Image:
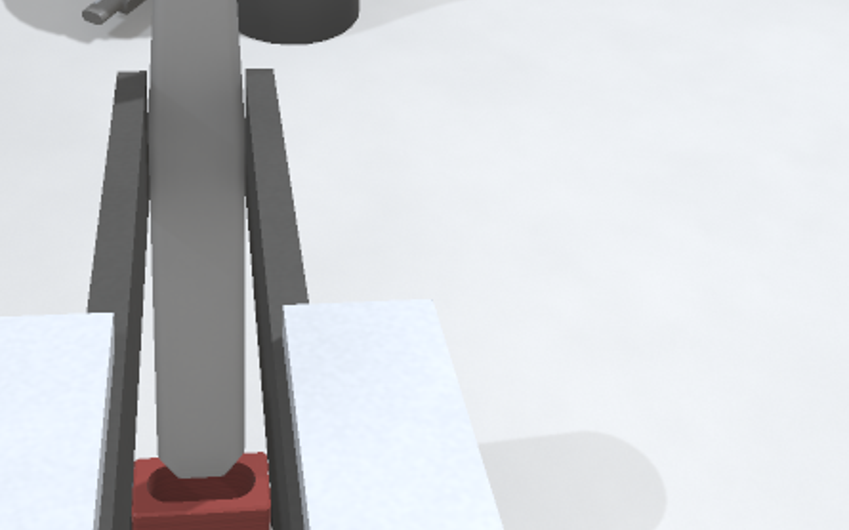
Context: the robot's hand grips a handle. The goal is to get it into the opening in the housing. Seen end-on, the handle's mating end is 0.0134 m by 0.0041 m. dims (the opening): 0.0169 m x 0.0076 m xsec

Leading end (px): [201, 471]
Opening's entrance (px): [201, 481]
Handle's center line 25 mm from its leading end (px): [199, 338]
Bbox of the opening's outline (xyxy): [147, 461, 255, 502]
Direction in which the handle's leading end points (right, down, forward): [-0.03, 0.93, 0.36]
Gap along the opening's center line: 1 mm
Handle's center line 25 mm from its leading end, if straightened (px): [200, 346]
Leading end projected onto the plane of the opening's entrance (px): [201, 478]
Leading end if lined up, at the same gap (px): [201, 474]
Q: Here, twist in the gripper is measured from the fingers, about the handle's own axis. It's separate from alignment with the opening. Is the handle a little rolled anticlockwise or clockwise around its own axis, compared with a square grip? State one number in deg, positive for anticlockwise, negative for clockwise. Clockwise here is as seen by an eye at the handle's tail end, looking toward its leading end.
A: 0
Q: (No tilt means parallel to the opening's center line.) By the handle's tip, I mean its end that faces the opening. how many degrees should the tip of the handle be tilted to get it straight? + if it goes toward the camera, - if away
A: -4°
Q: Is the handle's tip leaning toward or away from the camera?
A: It's leaning toward the camera.
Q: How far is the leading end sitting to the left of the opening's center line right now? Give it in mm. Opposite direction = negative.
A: 0
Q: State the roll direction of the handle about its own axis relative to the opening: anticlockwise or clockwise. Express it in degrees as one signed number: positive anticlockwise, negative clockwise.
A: 0
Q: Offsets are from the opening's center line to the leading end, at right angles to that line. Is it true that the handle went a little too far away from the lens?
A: Yes
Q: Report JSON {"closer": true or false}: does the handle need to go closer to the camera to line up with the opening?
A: {"closer": true}
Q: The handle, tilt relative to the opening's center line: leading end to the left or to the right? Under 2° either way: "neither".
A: neither
